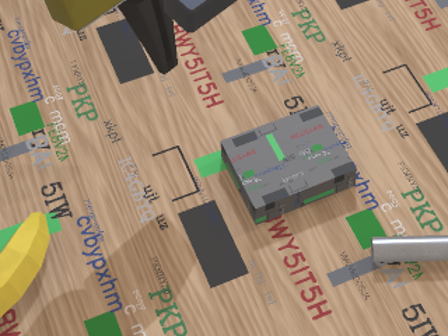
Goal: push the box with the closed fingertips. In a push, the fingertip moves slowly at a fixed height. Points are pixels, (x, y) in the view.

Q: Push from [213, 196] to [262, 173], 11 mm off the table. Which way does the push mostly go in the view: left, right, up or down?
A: right

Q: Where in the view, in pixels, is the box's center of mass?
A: [287, 163]

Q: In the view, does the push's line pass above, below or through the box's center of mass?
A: Through it

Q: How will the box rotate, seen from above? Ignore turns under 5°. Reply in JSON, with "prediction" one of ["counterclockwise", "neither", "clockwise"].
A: {"prediction": "neither"}
